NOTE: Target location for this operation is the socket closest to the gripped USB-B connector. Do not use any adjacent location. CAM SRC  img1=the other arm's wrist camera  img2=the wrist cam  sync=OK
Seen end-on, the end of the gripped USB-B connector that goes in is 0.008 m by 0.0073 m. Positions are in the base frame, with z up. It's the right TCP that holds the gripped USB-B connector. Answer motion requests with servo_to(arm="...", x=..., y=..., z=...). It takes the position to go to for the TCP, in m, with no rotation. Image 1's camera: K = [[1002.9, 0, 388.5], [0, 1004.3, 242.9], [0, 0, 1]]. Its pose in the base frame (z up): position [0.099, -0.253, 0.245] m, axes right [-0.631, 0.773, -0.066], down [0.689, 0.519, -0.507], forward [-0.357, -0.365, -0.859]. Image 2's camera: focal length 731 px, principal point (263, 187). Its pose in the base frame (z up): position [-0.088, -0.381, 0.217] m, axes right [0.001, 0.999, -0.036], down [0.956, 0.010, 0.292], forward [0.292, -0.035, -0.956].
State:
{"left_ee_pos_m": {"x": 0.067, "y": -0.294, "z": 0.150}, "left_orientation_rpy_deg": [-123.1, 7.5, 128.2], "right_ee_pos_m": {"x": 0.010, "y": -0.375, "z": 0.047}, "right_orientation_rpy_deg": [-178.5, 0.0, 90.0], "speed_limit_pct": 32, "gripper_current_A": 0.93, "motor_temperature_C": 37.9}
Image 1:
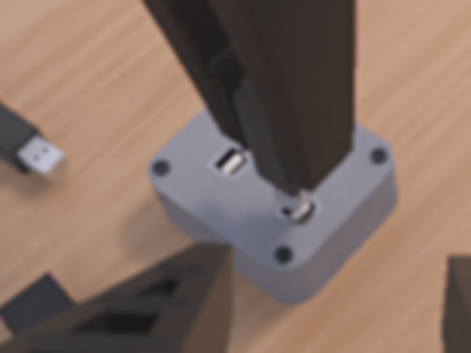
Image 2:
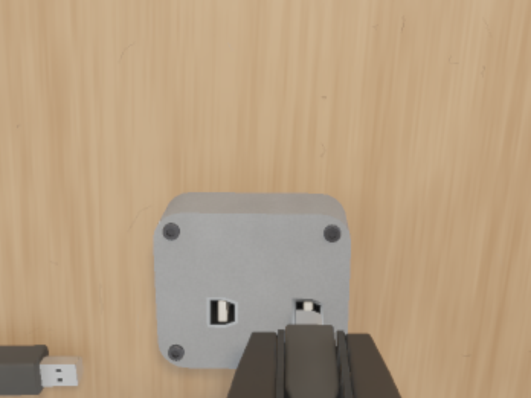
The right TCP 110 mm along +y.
servo_to(arm="right", x=0.010, y=-0.265, z=0.047)
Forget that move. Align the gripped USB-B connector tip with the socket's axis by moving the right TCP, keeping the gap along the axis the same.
servo_to(arm="right", x=0.010, y=-0.375, z=0.047)
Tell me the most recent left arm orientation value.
[-123.1, 7.5, 128.2]
